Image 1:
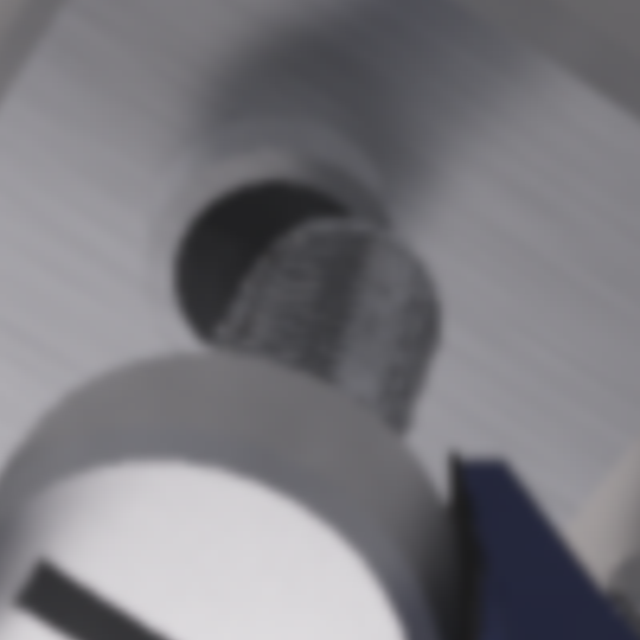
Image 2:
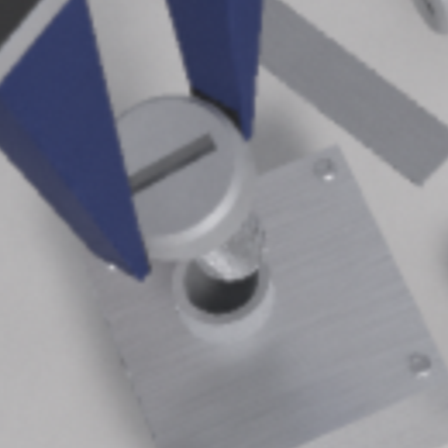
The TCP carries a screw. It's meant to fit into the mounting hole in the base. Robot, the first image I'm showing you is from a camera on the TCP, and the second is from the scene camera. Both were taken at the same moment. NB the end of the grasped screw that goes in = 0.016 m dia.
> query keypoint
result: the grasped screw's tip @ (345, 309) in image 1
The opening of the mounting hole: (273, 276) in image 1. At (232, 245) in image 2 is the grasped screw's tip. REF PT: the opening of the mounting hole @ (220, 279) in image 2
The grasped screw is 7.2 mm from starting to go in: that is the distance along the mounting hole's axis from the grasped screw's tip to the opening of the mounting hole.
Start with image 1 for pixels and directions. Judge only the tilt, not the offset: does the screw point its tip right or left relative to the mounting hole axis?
right
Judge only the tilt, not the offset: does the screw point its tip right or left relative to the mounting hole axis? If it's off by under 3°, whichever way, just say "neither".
right
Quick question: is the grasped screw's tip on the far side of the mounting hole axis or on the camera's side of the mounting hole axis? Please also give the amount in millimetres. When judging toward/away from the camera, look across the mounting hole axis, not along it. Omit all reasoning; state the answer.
0.9 mm to the far side
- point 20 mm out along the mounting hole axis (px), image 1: (280, 368)
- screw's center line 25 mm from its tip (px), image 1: (286, 439)
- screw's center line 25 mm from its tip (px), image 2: (205, 214)
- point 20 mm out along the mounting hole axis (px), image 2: (210, 238)
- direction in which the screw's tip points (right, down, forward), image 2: [0.09, 0.38, 0.92]
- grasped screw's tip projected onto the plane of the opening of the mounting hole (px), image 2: (236, 260)
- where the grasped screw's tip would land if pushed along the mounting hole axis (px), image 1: (340, 278)
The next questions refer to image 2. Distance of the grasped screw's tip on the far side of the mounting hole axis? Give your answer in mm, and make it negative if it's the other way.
+3.5
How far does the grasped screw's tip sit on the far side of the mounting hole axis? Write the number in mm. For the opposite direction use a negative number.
+3.5
